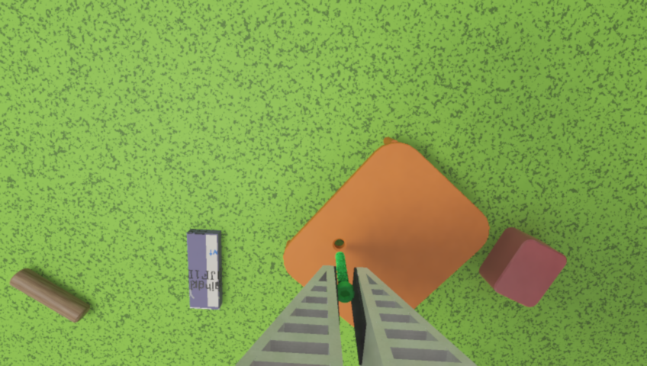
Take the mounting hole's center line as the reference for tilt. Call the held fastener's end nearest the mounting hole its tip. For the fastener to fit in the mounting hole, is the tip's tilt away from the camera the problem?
Yes
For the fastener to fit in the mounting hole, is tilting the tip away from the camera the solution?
No
